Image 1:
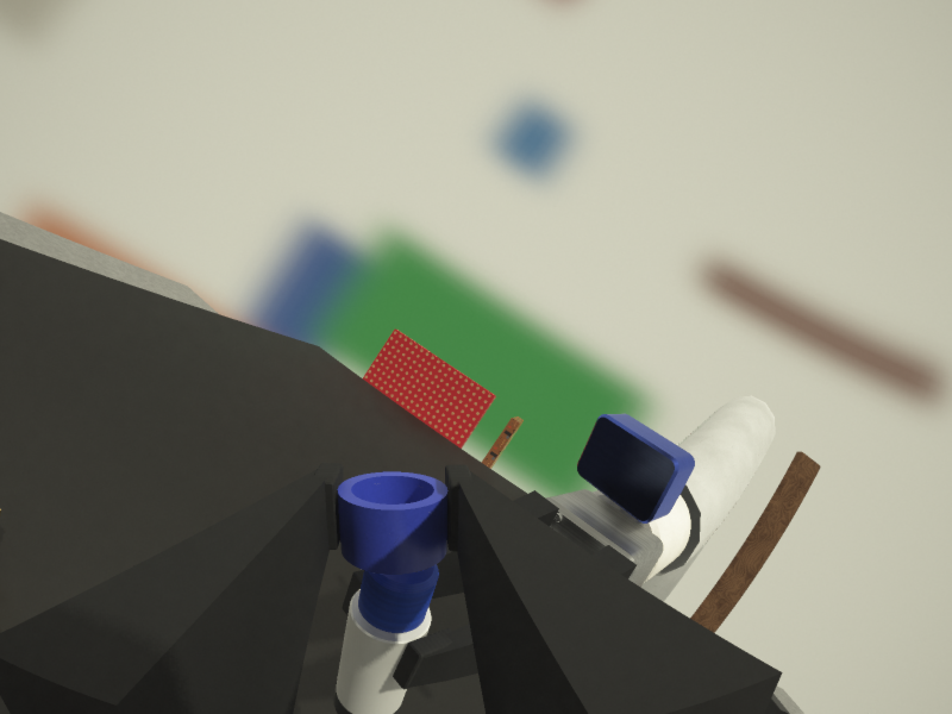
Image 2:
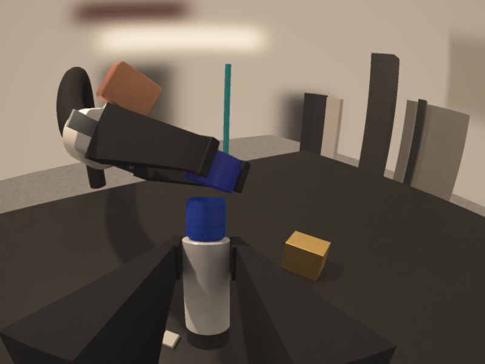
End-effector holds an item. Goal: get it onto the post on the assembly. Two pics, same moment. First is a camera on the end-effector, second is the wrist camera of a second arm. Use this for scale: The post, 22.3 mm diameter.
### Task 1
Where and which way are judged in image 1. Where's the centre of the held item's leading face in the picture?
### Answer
(393, 548)
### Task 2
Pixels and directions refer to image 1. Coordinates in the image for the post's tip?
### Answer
(404, 562)
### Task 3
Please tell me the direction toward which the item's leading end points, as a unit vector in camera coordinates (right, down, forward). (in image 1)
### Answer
[-0.03, 1.00, 0.07]
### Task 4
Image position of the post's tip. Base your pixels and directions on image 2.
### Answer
(206, 197)
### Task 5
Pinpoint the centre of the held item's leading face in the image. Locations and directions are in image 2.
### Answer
(207, 185)
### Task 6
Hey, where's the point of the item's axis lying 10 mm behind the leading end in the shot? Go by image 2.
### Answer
(213, 169)
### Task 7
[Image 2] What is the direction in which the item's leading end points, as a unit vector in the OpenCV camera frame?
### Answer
[-0.32, 0.94, -0.11]
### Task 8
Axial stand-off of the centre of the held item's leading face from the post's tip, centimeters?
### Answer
0.7 cm
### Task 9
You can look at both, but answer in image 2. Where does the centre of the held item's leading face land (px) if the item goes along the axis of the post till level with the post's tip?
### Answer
(207, 197)
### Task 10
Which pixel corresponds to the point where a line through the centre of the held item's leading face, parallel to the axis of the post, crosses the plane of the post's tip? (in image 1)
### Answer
(389, 565)
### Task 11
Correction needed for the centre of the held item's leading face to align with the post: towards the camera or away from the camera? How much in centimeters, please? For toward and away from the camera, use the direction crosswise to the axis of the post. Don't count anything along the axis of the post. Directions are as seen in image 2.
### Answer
0.5 cm towards
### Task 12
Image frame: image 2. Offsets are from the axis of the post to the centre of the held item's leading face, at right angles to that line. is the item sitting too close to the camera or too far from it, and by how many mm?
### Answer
too far from the camera, 5 mm
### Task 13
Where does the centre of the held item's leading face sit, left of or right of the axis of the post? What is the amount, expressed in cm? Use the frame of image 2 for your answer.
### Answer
0.1 cm right
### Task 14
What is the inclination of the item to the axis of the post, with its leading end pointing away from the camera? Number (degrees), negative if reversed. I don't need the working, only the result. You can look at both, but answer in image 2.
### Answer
-1
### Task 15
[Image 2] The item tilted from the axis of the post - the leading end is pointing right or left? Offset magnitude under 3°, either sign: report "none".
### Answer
Left
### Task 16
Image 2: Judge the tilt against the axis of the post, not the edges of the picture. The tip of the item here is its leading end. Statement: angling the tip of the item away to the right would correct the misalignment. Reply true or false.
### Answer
true
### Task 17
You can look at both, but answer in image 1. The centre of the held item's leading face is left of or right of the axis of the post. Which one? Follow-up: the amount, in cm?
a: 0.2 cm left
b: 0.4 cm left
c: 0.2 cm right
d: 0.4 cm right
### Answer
b
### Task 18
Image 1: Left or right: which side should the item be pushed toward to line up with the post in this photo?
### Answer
right
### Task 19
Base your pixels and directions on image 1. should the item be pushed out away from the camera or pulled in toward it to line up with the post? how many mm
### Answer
pushed out away from the camera, 3 mm
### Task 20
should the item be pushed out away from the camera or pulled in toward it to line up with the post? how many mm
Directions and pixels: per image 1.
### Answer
pushed out away from the camera, 3 mm
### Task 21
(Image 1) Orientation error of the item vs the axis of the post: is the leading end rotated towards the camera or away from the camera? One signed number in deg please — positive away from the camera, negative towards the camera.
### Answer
-13
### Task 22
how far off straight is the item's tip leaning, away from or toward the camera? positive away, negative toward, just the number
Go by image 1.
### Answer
-13°
